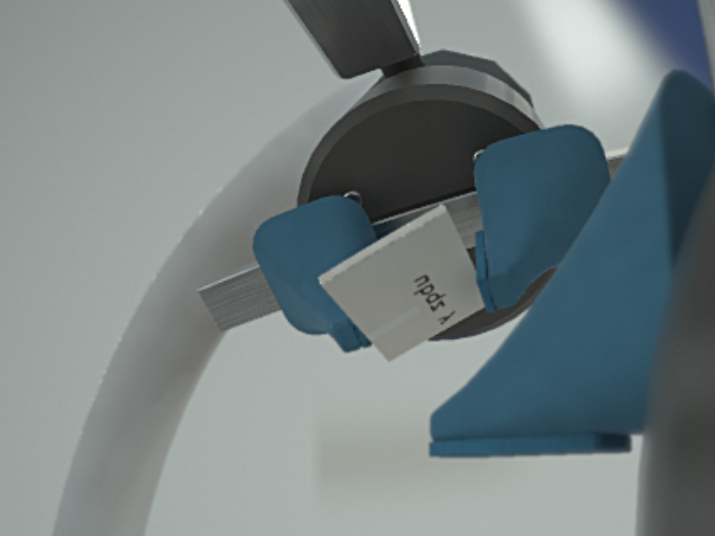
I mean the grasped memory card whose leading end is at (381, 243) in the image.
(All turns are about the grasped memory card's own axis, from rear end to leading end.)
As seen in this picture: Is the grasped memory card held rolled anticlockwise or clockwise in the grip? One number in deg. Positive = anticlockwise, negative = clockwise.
16.6
